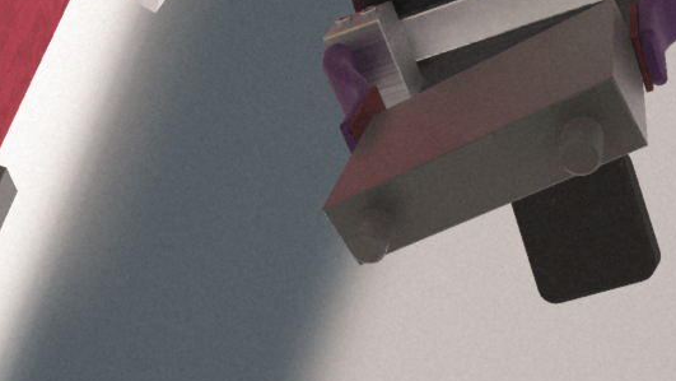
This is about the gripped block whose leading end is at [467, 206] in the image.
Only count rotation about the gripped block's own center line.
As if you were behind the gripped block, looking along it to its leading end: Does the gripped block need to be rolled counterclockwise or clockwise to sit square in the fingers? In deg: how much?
counterclockwise, 8.7°

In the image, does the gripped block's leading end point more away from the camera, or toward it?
toward
